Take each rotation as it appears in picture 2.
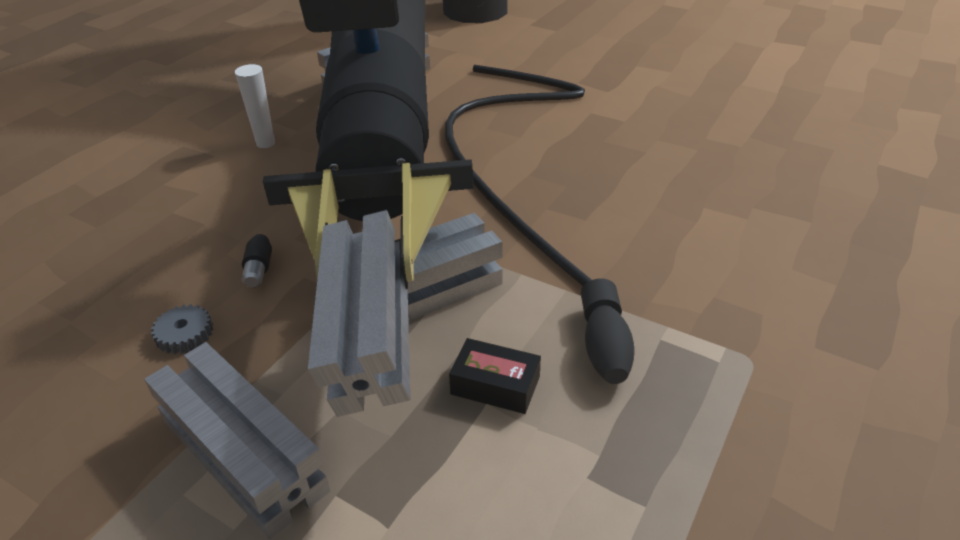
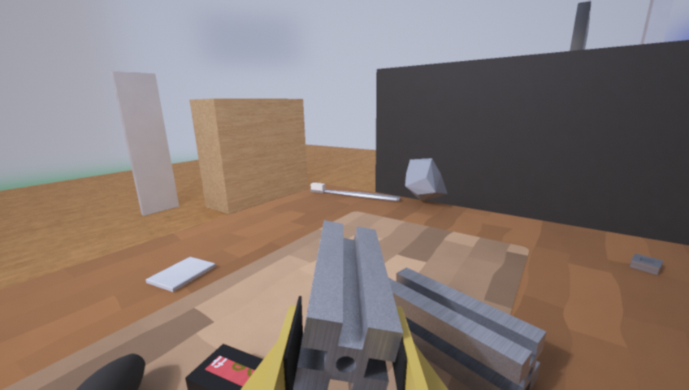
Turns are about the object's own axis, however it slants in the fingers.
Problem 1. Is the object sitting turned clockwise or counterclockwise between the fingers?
Clockwise
